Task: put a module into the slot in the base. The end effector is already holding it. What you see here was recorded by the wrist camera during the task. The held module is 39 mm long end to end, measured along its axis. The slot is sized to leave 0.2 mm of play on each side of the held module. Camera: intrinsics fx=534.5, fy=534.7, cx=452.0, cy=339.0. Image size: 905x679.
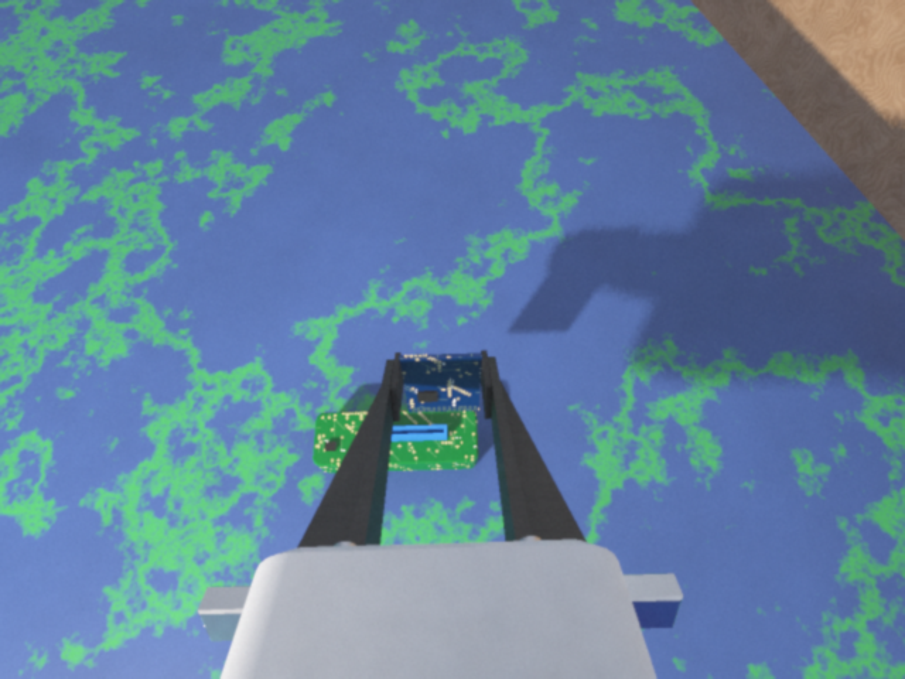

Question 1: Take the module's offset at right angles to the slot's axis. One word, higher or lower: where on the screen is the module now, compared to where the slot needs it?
higher

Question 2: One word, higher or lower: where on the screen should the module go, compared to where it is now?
lower

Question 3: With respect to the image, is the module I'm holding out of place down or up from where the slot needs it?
up

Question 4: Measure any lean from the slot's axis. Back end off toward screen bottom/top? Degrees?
Toward screen top, 11°

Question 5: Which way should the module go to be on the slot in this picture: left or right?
left

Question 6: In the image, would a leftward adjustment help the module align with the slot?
Yes

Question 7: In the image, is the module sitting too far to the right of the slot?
Yes
